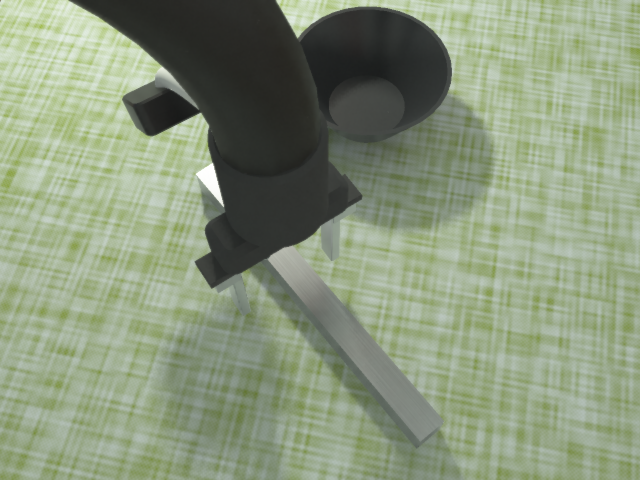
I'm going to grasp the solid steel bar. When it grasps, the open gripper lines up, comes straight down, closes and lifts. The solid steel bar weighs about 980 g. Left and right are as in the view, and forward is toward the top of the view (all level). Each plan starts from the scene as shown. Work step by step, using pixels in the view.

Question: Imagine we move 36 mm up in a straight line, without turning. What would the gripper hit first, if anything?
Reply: Path of the gripper's tip: [286, 278] to [284, 256]
Height above the table: 28 mm to 64 mm
Nothing is in the way.
Answer: Nothing

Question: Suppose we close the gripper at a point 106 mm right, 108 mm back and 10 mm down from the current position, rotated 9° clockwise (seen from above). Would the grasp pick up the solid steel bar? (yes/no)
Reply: Open fingertips: [401, 459] and [491, 414]
Their height above the table: 18 mm
Way in: clear.
The fingers overlap it by 5 mm from their tips.
They only catch its edge, so the first finger pushes it aside.
Answer: no
